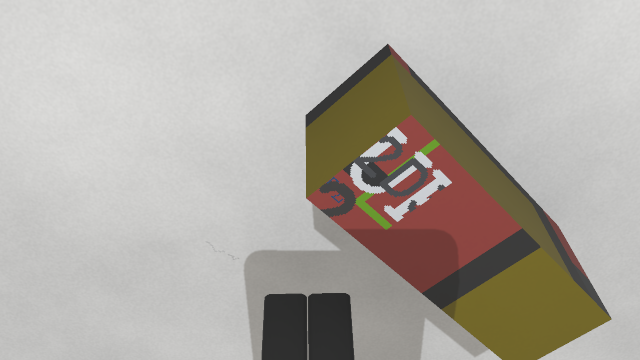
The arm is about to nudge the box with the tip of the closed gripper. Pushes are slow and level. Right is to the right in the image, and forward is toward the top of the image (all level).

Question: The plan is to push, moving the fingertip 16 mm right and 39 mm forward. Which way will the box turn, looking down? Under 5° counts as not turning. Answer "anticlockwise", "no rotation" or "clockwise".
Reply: clockwise

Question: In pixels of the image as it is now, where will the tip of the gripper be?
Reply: (390, 163)

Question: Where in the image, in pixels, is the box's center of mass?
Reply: (454, 214)

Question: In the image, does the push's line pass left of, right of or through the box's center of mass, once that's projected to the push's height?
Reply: Left of it

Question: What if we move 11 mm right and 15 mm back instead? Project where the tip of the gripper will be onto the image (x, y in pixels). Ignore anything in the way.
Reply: (352, 354)

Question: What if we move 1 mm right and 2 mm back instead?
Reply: (311, 317)
